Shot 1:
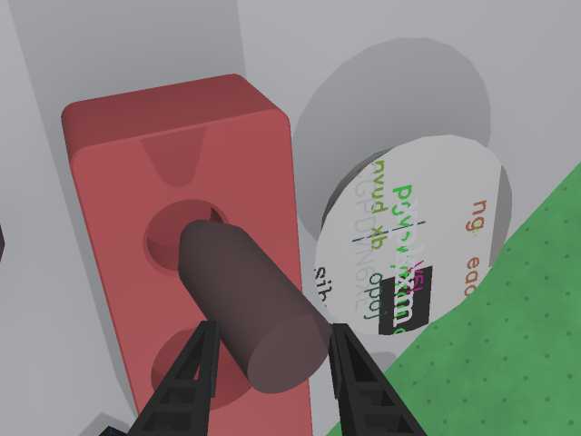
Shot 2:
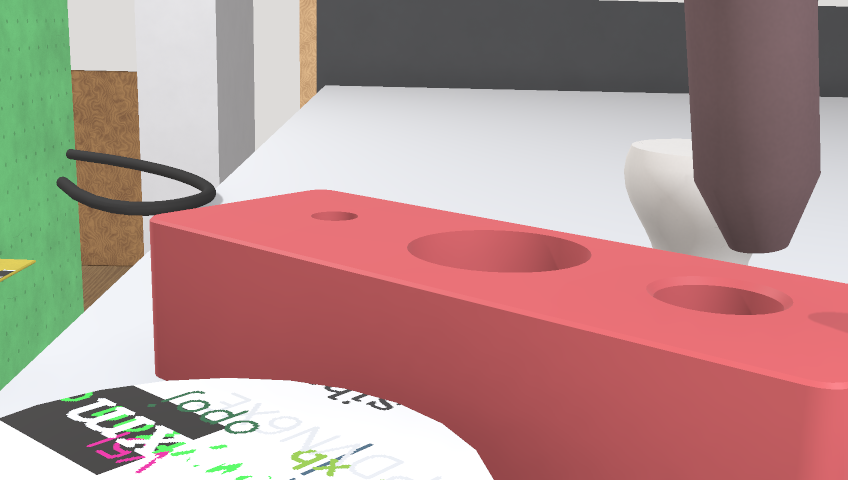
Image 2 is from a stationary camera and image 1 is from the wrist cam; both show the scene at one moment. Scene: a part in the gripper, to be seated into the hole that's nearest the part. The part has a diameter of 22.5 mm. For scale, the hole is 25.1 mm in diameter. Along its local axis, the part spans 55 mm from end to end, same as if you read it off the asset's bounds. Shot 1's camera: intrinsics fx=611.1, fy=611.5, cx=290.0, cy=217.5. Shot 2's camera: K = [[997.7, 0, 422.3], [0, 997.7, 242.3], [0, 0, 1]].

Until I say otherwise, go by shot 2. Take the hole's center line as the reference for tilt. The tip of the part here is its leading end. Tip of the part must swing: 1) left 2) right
1
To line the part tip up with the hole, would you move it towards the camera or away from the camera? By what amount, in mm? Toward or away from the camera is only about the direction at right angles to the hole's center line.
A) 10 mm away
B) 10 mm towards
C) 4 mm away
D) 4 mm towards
C
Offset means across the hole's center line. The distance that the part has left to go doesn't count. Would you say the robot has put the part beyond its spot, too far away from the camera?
No
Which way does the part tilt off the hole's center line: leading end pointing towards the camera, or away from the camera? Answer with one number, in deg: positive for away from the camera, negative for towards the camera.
+6
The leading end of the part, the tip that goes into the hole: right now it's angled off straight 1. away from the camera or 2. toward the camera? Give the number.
1
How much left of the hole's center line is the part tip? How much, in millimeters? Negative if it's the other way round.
-7
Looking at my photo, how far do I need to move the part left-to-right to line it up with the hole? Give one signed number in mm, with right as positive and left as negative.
-7 mm
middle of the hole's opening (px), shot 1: (188, 239)
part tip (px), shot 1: (197, 235)
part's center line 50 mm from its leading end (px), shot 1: (280, 341)
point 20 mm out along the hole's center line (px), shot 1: (203, 272)
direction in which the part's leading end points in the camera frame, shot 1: [-0.50, -0.47, 0.73]
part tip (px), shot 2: (758, 244)
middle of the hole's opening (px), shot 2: (718, 294)
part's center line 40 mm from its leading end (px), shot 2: (750, 32)
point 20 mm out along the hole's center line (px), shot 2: (727, 195)
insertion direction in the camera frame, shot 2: [-0.02, 0.97, 0.22]
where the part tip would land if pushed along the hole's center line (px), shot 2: (752, 303)
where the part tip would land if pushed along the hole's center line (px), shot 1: (188, 218)
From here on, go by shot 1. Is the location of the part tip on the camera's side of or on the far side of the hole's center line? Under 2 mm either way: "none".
camera's side
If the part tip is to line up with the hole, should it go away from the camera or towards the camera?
away
